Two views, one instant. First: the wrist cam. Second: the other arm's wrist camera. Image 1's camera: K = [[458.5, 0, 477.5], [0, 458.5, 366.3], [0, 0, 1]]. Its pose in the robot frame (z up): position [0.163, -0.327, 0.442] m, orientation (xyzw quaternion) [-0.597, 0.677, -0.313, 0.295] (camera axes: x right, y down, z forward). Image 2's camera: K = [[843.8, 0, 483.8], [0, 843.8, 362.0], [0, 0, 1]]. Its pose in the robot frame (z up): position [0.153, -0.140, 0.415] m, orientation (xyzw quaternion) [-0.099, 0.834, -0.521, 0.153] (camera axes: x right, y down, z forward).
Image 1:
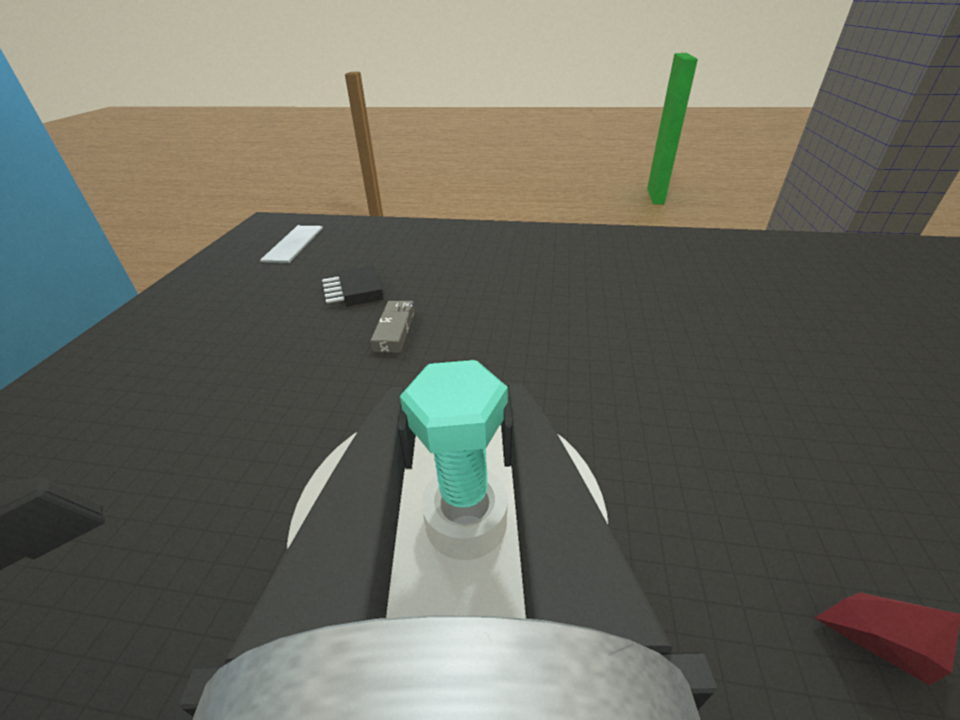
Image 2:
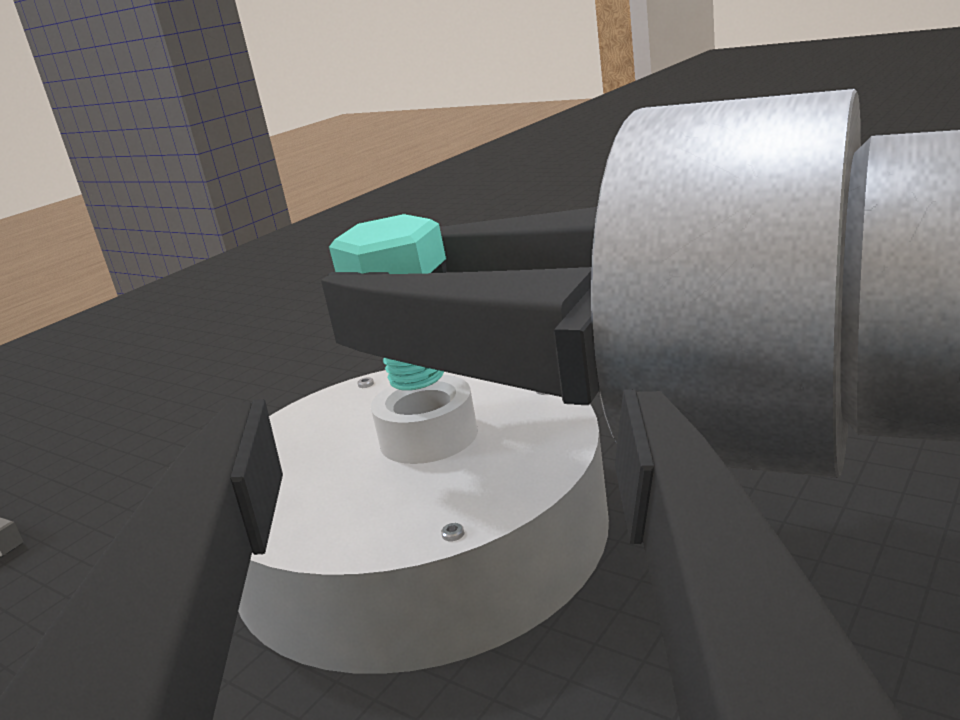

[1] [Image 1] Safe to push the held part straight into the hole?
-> Yes. It's lined up and straight, so guide it straight in.
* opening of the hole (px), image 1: [464, 498]
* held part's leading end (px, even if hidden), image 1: [463, 488]
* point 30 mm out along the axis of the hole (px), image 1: [460, 437]
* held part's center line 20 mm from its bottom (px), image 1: [459, 446]
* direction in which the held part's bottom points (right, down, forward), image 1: [0.04, 0.78, 0.62]
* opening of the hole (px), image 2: [420, 397]
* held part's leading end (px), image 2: [416, 378]
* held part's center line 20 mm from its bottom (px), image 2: [401, 312]
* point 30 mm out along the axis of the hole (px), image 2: [400, 298]
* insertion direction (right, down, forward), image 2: [0.15, 0.90, 0.41]
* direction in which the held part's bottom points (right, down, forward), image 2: [0.17, 0.89, 0.42]
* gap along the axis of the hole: 0.0061 m
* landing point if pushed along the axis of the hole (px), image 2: [420, 397]
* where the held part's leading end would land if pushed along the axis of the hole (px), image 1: [464, 499]
